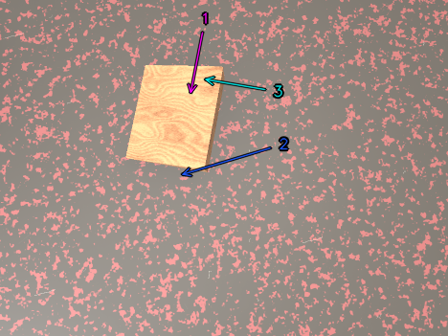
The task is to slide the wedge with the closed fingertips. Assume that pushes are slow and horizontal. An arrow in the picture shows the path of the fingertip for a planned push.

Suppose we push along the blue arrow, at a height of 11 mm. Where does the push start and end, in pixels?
From (270, 148) to (182, 174)

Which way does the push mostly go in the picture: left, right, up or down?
left

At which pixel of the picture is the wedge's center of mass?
(184, 117)

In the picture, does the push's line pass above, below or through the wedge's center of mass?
Below it

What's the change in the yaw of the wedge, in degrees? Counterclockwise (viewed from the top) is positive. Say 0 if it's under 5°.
-28
